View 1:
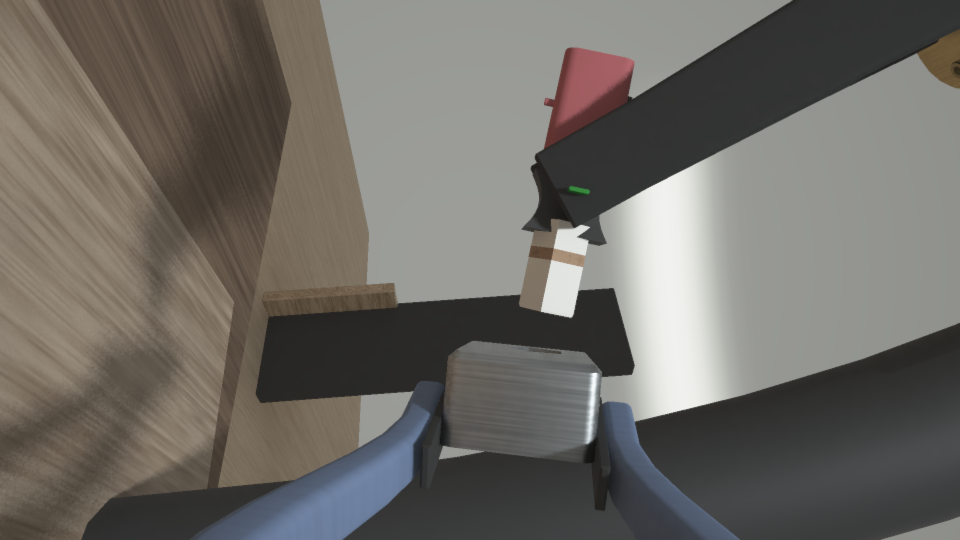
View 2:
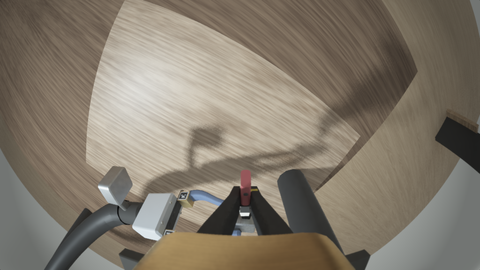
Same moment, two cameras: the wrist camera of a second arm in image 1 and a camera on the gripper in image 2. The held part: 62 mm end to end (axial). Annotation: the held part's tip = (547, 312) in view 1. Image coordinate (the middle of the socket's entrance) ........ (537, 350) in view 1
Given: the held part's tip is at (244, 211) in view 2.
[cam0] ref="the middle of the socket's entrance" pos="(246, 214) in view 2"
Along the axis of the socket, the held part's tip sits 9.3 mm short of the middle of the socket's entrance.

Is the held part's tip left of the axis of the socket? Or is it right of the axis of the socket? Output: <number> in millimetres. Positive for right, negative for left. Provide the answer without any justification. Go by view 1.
+1.4
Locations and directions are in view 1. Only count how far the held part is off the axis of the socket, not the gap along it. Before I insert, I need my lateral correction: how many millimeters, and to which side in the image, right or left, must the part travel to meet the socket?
1.4 mm, left
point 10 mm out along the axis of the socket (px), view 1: (541, 308)
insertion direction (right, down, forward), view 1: [-0.10, 0.99, -0.04]
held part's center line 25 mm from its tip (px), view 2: (245, 200)
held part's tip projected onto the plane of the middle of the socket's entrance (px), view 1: (543, 351)
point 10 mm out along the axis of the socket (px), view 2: (246, 210)
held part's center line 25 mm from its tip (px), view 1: (568, 208)
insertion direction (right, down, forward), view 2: [-0.01, 0.83, 0.56]
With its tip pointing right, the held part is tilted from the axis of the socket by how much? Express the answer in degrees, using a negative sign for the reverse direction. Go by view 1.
-6
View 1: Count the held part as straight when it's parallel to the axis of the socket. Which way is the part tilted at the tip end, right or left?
Left
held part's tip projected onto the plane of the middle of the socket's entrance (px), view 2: (244, 215)
